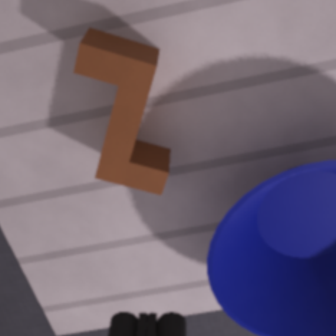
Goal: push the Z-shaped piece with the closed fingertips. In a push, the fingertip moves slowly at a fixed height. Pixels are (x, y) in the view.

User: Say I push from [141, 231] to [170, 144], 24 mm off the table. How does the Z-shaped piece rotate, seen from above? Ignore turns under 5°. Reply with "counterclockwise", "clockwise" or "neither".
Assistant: counterclockwise
